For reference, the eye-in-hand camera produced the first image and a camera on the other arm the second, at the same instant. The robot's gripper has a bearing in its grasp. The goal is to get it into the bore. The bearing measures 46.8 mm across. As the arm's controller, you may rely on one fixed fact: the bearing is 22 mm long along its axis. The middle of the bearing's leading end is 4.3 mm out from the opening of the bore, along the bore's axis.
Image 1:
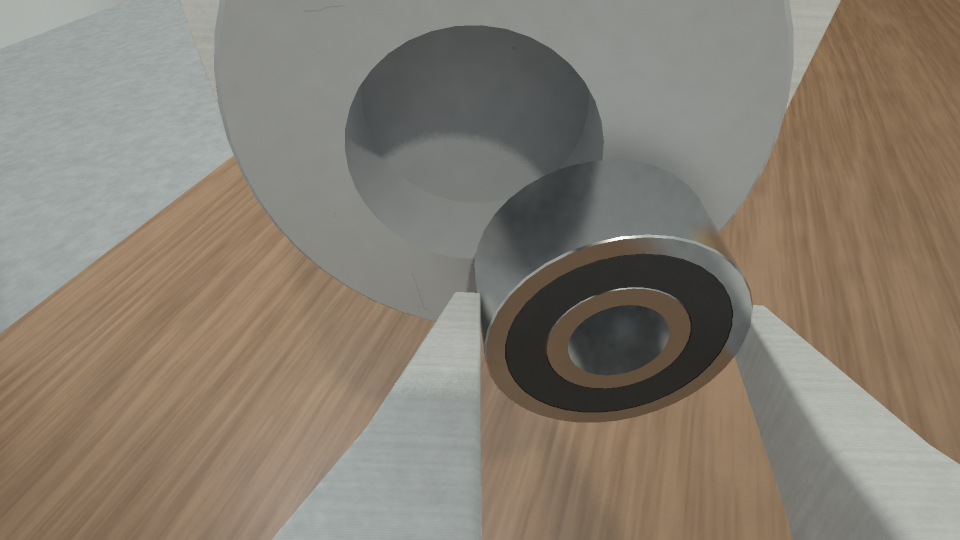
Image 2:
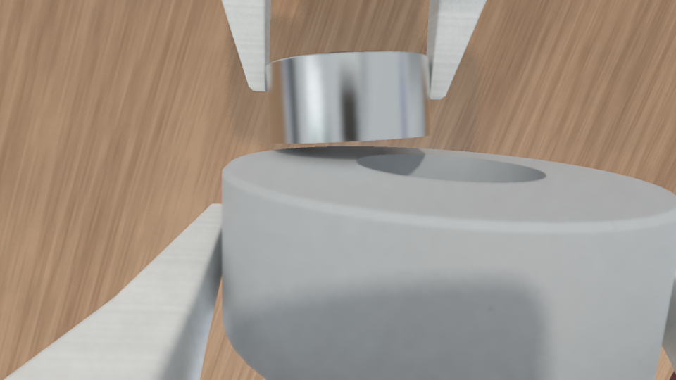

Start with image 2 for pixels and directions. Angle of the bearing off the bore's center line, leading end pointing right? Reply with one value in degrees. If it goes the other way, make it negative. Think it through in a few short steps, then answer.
Leading end at [350, 138]
20 mm back along its center line: [347, 69]
If it were straight, that would be at [353, 68]
The difference has a component of 7.1 px left
At about 3.45 px/mm, that's 7.1 / 3.45 = 2.1 mm
Its back end leans asin(2.1 / 20) = 6° that way, so its leading end points right
So: 6
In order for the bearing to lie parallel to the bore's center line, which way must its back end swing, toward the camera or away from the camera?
toward
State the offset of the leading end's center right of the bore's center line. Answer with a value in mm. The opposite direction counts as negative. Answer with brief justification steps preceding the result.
Leading end at [350, 138], bore at [447, 165]
Gap along the axis ≈ 4.3 mm
Pushed straight in, it lands at [349, 152]
Its miss has a component of 98.1 px left
Scale that way ≈ 3.63 px/mm
Offset = 98.1 / 3.63 = 27.0 mm
So: -27.0
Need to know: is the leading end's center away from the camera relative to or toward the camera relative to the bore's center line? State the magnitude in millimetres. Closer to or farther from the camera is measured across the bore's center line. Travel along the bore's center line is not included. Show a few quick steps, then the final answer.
Image 2: leading end at [350, 138], bore at [447, 165]
Image 1: leading end at [592, 261], bore at [474, 155]
Let g be the gap along the axis, d the offset away from image 2's camera, and s the offset to the right in image 2
s ≈ -27.0 mm
In image 2 it looks 5.9 mm out along the axis: 0.99 g + 0.13 d + 0.01 s = 5.9
In image 1 it looks 19.9 mm out along the axis: 0.47 g + 0.87 d - 0.15 s = 19.9
Solving: g = 4.1 mm, d = 16.0 mm
So: away, 16.0 mm
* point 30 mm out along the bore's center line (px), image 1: [471, 251]
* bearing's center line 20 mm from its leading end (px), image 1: [616, 335]
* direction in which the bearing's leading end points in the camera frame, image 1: [-0.09, -0.65, 0.75]
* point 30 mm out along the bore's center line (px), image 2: [458, 45]
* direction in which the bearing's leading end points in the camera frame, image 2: [0.05, 0.99, 0.13]
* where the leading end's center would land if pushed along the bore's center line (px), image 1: [589, 248]
